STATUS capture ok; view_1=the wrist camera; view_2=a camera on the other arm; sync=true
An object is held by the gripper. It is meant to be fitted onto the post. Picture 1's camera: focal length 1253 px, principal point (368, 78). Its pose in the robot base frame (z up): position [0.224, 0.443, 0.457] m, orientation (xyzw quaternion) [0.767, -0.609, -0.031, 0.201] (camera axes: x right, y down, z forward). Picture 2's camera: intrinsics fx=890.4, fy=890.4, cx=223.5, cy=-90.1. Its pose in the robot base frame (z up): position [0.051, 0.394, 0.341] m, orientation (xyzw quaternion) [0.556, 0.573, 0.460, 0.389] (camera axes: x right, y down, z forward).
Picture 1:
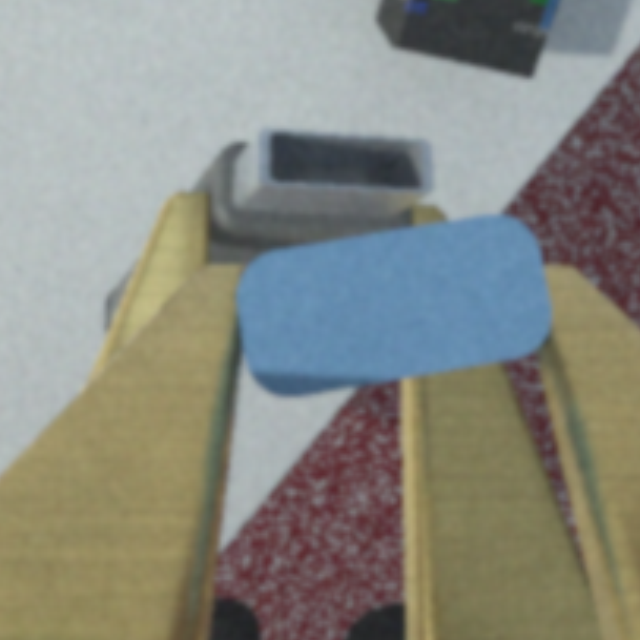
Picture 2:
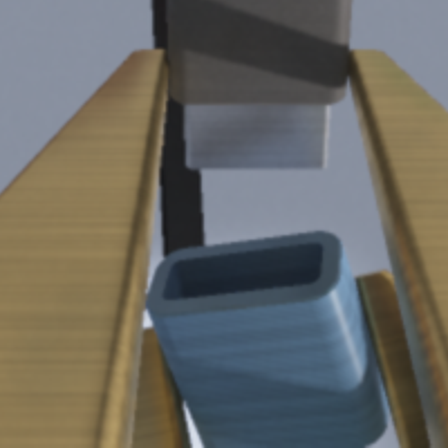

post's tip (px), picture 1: (347, 161)
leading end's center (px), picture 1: (384, 319)
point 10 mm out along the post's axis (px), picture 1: (378, 134)
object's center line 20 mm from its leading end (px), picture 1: (392, 306)
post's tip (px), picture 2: (256, 154)
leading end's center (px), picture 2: (242, 271)
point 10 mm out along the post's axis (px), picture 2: (255, 210)
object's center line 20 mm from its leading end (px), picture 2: (287, 394)
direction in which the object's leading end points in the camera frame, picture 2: [-0.29, -0.91, -0.29]
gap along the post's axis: 0.40 cm
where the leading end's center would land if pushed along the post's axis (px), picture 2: (242, 246)
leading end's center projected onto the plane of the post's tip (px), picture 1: (371, 325)
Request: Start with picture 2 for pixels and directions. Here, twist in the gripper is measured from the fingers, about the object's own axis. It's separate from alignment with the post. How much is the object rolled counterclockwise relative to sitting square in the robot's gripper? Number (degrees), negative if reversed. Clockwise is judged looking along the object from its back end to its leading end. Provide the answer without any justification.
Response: 10
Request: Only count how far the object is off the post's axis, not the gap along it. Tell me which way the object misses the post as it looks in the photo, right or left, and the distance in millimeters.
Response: Left, 1.5 millimeters
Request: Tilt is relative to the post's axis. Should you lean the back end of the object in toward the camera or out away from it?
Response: away
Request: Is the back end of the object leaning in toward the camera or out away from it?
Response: toward
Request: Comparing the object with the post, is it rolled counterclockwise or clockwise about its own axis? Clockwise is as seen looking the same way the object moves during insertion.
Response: counterclockwise
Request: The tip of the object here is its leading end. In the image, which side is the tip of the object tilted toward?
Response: Left
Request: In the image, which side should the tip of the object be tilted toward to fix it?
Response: Right
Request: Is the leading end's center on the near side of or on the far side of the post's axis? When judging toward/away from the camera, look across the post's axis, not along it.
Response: near side
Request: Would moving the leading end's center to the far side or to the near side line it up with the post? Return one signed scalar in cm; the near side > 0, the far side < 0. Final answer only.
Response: -1.70
